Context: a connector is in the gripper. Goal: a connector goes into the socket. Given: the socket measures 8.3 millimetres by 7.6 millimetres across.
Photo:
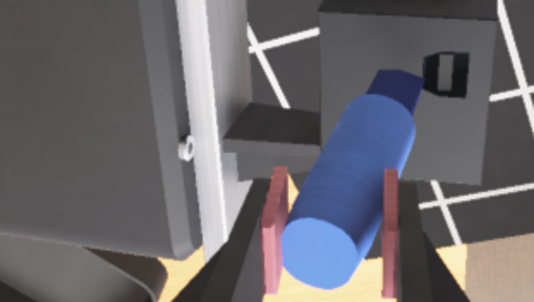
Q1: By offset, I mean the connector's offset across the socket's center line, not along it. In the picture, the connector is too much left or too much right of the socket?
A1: Too much left
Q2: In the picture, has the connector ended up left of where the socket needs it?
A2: Yes
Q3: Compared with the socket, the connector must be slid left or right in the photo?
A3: Right
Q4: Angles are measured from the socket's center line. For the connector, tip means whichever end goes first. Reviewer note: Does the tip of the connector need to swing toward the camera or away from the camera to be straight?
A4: The tip needs to swing 4° away from the camera.
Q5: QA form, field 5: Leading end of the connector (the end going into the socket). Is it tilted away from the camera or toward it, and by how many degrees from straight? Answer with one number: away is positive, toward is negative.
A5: -4°
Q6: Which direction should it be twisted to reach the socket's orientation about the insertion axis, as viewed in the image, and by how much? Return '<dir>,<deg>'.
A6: counterclockwise,14
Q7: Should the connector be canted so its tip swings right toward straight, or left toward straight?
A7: Left
